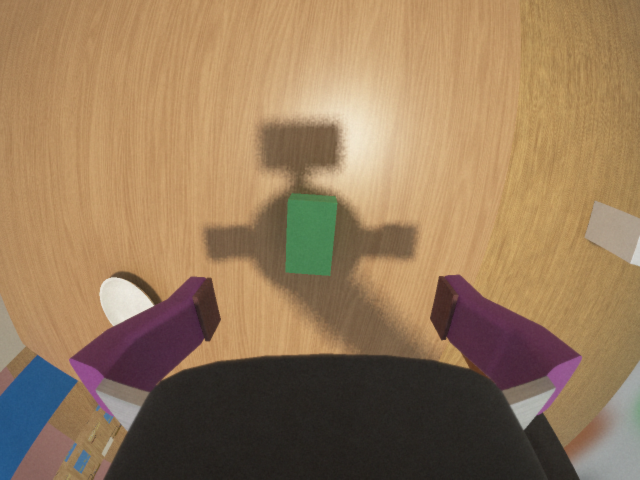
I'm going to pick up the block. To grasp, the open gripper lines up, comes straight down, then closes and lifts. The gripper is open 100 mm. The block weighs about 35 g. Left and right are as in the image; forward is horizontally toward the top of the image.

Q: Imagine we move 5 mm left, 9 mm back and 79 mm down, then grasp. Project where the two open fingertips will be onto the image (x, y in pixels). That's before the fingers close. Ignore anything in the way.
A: (250, 251) and (387, 250)

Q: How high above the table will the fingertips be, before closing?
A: 17 mm

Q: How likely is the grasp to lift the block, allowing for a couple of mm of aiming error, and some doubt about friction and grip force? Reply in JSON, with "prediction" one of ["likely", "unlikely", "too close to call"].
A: {"prediction": "likely"}

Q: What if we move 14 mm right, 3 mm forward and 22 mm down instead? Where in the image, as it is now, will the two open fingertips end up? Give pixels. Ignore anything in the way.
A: (255, 273) and (444, 270)

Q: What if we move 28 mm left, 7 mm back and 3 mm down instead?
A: (172, 303) and (373, 309)

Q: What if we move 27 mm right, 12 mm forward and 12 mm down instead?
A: (275, 267) and (476, 262)
